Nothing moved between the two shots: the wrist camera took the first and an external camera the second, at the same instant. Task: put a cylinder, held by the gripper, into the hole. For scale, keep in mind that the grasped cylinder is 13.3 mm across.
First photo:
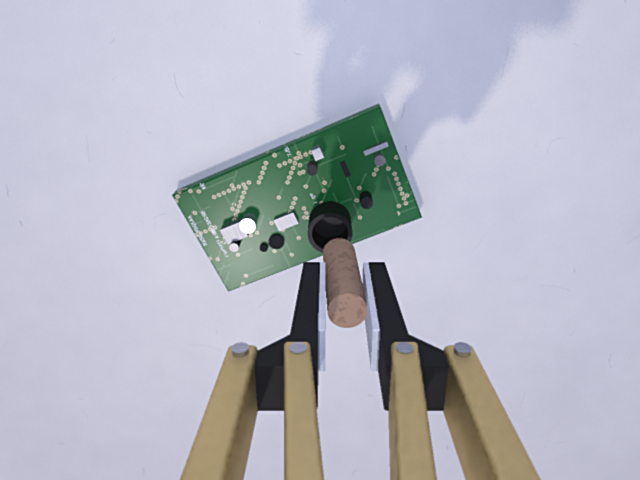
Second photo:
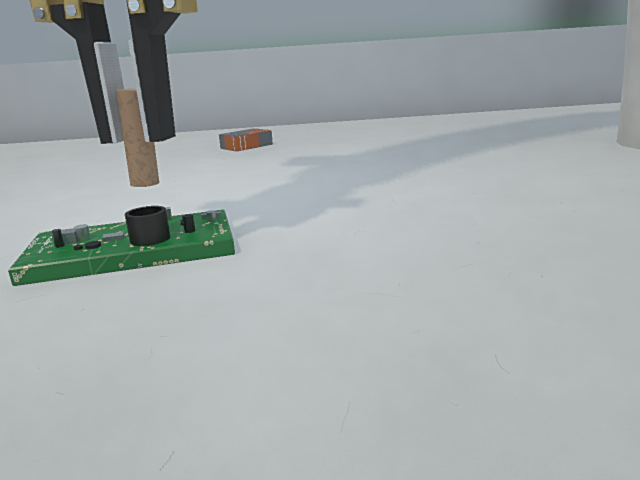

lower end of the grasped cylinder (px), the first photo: [339, 253]
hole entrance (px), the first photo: [330, 233]
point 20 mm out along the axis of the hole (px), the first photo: [330, 254]
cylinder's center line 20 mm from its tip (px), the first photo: [342, 277]
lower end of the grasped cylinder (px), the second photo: [144, 183]
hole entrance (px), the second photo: [145, 211]
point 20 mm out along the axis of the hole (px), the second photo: [138, 170]
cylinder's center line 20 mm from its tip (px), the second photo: [139, 141]
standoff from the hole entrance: 14.2 mm
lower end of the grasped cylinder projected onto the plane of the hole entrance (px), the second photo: [150, 212]
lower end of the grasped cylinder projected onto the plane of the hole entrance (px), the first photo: [338, 238]
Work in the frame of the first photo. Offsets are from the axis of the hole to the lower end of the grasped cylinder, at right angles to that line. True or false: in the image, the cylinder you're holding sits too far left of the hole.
False
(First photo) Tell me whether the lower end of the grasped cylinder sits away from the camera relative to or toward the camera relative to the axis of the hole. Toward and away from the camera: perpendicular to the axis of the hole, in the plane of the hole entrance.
away
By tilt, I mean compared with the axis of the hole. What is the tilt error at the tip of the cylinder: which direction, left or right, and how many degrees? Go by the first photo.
Left, 2°
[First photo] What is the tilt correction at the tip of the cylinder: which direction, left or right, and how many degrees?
Right, 2°
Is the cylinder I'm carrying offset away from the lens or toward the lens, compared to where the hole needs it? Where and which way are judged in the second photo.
It's offset toward the lens.
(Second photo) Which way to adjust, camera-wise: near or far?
Far.
